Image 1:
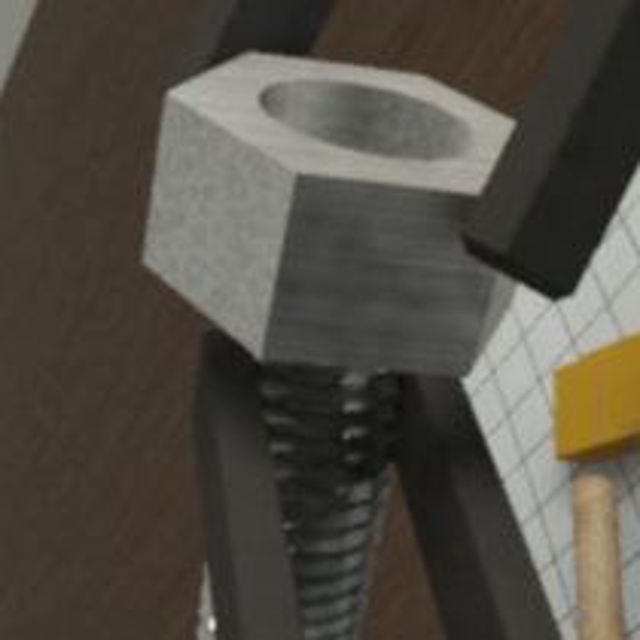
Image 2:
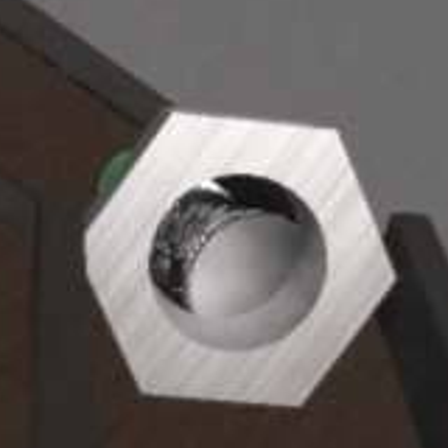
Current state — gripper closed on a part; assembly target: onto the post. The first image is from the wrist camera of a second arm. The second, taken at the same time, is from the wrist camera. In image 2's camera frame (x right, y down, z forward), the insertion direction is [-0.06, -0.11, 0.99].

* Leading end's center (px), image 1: (334, 283)
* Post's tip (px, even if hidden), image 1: (330, 301)
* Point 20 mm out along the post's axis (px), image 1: (351, 150)
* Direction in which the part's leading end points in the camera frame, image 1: [-0.12, 0.86, 0.50]
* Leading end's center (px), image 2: (221, 240)
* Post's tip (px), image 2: (257, 285)
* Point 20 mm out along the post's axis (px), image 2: (287, 309)
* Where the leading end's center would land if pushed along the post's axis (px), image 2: (212, 233)
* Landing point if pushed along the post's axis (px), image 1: (326, 341)
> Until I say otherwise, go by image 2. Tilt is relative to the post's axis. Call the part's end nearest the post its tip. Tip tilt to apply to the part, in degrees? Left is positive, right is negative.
+4°
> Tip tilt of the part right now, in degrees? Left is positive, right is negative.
-4°
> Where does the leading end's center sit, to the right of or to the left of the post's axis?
Left
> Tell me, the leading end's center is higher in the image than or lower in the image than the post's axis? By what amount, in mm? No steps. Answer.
8.4 mm higher
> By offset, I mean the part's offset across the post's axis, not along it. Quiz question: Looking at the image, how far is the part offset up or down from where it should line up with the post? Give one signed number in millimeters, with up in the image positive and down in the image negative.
+8.4 mm
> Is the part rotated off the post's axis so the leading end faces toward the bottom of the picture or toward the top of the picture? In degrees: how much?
1° up
